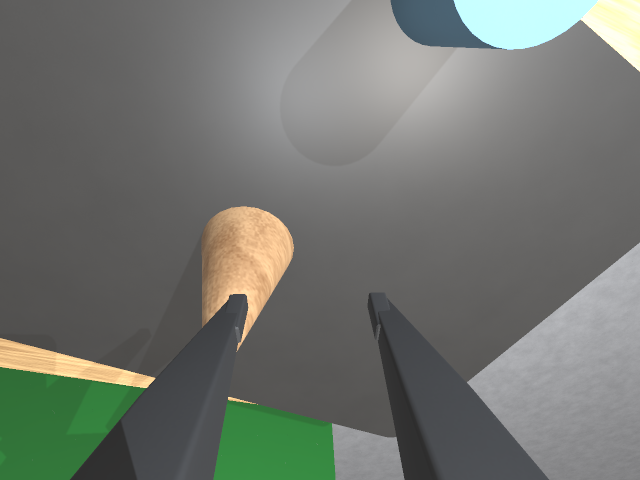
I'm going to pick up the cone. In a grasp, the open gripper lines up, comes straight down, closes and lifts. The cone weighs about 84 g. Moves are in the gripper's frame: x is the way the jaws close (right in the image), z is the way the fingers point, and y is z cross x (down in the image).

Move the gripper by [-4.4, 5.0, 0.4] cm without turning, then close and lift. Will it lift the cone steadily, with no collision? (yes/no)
yes

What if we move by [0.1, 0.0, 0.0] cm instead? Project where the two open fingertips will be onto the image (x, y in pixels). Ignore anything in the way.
[249, 301] and [369, 299]

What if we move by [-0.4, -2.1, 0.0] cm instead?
[228, 253] and [362, 252]

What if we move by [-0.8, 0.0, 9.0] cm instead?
[258, 197] and [331, 197]

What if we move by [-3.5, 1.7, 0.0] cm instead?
[161, 334] and [275, 332]

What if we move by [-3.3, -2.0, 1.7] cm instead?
[160, 231] and [279, 230]

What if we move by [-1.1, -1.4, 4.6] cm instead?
[236, 209] and [331, 209]

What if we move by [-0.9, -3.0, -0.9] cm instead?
[199, 245] and [351, 244]
